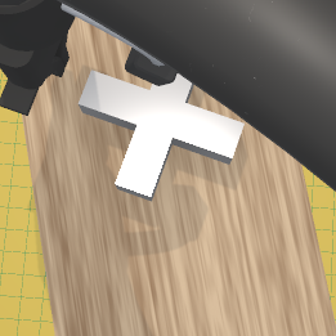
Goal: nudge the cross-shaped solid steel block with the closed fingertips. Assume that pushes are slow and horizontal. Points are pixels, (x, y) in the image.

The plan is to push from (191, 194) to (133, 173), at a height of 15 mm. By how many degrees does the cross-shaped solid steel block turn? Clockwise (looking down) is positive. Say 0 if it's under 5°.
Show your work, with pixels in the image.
In the image, it goes mostly left.
The center of mass is at (161, 117).
The push's line passes below the center of mass.
Pushing left, below the center of mass, turns it clockwise.
Answer: 19
